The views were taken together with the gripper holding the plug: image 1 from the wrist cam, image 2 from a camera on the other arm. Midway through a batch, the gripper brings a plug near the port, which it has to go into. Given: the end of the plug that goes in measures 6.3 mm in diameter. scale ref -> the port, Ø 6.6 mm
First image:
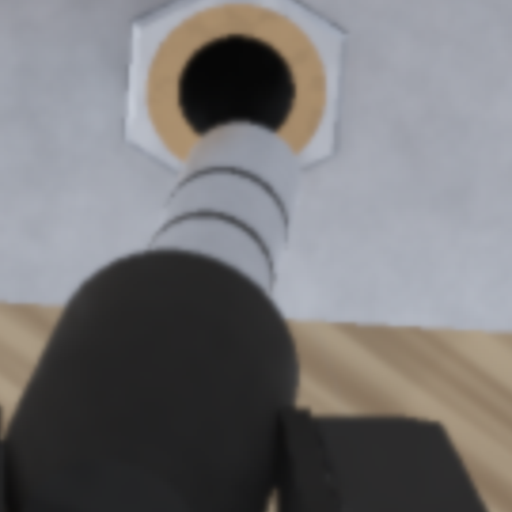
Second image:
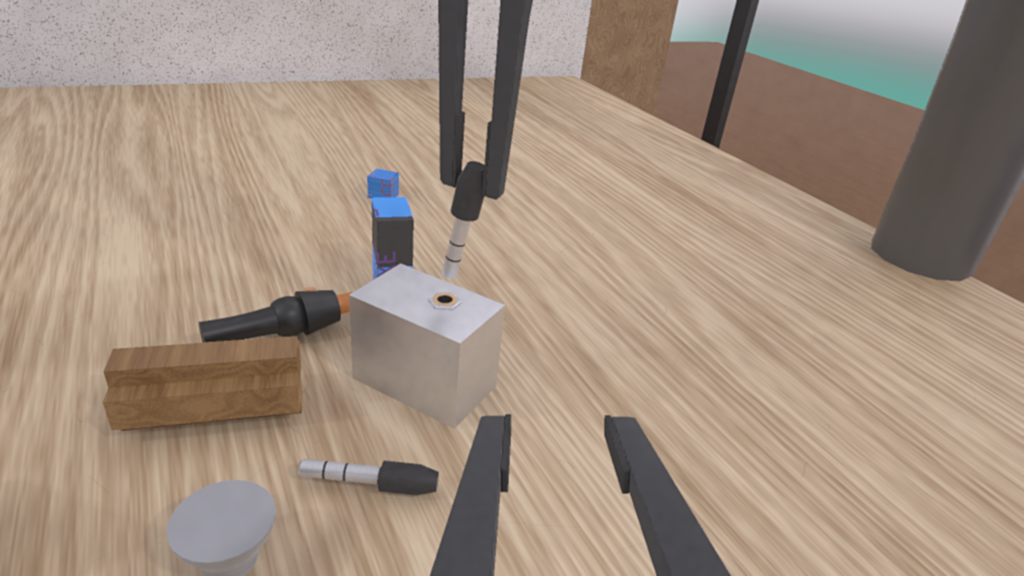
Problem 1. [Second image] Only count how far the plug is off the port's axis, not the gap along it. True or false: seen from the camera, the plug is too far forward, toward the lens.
False
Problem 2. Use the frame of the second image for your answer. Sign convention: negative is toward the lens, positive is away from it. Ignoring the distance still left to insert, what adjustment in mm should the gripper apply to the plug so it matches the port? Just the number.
-1.2
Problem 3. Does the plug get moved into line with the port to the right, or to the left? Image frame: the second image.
left
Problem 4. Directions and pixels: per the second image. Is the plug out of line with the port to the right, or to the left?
right
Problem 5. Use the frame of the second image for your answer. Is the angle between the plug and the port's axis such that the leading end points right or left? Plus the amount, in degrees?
Left, 9 degrees
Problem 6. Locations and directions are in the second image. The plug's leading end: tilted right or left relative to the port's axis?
Left
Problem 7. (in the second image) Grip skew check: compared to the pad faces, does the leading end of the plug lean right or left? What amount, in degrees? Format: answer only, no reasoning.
Left, 11 degrees
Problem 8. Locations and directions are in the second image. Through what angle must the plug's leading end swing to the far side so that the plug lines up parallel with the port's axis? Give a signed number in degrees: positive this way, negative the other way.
-5
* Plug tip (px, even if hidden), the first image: (244, 176)
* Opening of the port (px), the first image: (236, 91)
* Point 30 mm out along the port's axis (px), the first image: (285, 263)
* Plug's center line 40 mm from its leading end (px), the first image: (144, 451)
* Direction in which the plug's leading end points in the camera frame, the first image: [0.19, -0.17, 0.97]
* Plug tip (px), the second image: (448, 275)
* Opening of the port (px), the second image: (444, 299)
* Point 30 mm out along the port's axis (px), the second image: (448, 234)
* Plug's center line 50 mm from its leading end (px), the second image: (476, 167)
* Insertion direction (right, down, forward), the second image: [-0.10, 0.85, 0.52]
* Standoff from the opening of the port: 10.9 mm
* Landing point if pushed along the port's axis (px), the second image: (447, 297)
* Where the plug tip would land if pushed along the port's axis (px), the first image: (228, 118)
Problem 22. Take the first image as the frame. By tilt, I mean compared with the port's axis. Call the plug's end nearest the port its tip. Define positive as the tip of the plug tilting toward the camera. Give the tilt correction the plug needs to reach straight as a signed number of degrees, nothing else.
3
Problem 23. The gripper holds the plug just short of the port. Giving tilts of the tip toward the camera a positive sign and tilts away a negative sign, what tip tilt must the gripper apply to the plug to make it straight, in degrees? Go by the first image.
+3°
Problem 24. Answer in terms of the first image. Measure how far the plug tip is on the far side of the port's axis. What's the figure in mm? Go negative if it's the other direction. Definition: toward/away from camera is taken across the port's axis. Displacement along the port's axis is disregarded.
1.4
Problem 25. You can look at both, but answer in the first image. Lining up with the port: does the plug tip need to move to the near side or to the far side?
Near side
